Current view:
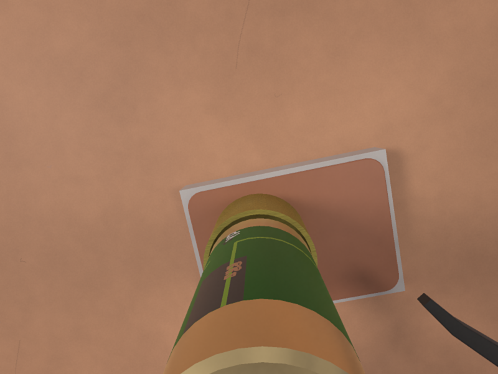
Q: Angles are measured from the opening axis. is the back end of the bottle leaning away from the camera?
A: no
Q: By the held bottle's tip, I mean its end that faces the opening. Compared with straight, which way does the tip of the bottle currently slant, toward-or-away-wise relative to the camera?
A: Away from the camera
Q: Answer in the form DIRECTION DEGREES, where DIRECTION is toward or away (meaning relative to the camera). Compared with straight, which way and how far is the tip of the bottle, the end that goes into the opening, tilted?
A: away 2
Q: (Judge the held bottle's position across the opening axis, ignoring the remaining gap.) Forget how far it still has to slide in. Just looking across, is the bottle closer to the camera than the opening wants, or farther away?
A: closer
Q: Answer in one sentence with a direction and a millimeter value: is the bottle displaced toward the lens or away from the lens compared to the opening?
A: It is displaced 1.9 mm toward the lens.
